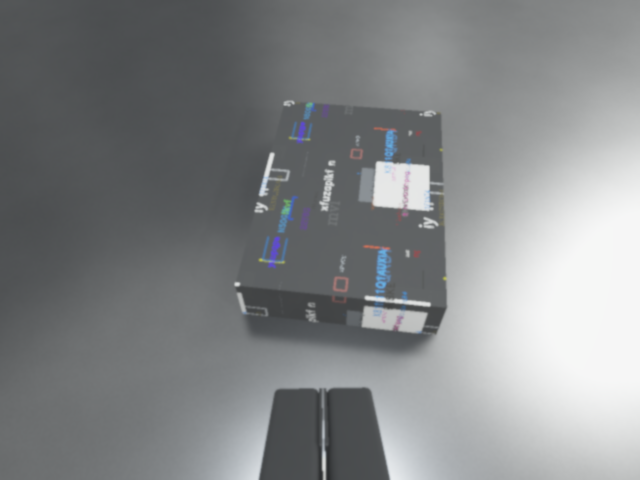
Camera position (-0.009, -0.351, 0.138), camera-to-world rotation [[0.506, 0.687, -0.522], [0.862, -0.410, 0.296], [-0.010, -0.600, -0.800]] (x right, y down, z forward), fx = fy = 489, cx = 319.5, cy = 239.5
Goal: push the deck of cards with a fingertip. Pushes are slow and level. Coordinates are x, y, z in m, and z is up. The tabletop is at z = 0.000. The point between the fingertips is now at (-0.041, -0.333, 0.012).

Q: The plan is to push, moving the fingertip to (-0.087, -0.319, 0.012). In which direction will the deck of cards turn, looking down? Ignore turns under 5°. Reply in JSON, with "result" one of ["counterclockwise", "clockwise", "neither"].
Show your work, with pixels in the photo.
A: The push goes from (323, 422) to (284, 266).
In the photo, it goes mostly up.
The center of mass is at (351, 203). Projected to the push's height, it's at (351, 196).
The push's line passes left of the center of mass.
Pushing up, left of the center of mass, turns it clockwise.
Answer: {"result": "clockwise"}

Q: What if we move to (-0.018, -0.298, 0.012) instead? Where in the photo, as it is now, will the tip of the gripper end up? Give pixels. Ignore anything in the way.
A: (489, 429)

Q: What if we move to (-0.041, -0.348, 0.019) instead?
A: (266, 447)

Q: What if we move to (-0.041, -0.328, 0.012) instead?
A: (339, 412)
